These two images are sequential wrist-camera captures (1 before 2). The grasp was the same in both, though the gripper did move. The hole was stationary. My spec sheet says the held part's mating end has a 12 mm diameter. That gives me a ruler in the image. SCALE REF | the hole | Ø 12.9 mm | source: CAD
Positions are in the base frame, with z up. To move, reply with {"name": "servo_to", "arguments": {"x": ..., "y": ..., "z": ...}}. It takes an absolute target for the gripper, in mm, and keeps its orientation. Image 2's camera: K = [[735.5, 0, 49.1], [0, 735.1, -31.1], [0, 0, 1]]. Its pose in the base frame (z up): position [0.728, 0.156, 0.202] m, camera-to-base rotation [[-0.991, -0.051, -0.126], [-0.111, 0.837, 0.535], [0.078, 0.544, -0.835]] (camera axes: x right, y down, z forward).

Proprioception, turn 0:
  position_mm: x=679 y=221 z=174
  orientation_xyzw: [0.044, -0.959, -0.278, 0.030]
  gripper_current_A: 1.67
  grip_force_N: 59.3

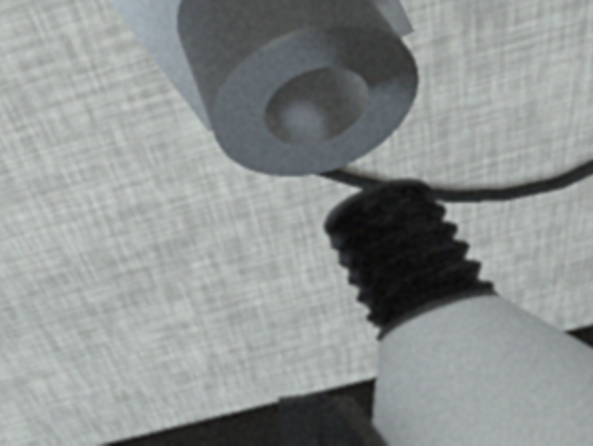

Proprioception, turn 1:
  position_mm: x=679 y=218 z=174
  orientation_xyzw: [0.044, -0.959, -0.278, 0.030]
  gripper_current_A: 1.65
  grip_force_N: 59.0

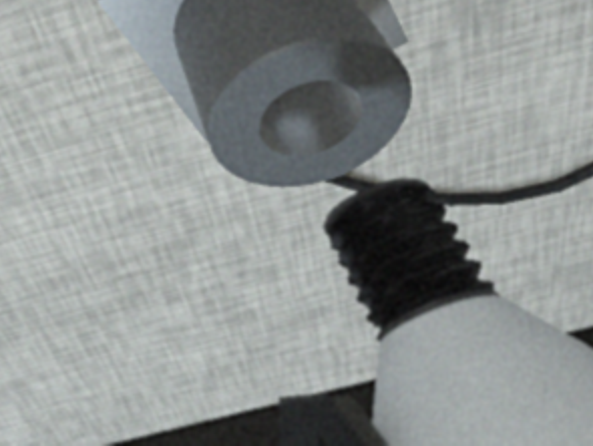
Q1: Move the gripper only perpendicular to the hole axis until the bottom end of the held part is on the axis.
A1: {"name": "servo_to", "arguments": {"x": 679, "y": 221, "z": 174}}

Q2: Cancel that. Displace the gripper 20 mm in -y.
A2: {"name": "servo_to", "arguments": {"x": 679, "y": 198, "z": 174}}

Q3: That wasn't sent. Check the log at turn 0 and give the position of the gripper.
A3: x=679 y=221 z=174
